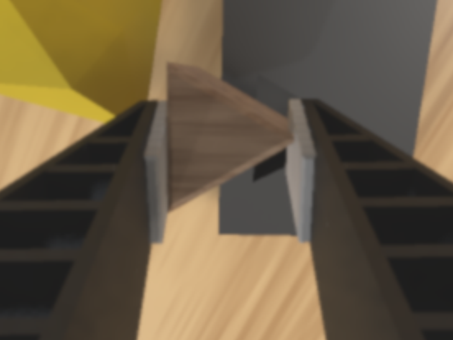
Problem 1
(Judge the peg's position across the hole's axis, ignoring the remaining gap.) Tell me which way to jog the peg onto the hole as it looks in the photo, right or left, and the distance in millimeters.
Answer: Right, 16.7 millimeters
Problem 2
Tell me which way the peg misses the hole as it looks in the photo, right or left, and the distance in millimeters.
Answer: Left, 16.7 millimeters
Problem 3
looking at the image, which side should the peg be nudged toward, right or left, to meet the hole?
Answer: right
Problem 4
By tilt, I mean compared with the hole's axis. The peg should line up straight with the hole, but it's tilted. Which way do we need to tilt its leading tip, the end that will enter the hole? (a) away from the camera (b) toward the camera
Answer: b
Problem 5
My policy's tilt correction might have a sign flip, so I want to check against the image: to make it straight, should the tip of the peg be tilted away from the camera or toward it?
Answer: The tip should be tilted toward the camera.
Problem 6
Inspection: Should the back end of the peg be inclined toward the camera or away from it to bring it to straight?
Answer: The back end should be inclined 20.7° away from the camera.
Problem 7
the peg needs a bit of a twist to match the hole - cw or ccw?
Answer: cw
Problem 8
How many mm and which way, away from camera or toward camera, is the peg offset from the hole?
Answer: 8.8 mm toward the camera.
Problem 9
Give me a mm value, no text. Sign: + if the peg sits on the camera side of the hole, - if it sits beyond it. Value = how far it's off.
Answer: 8.8
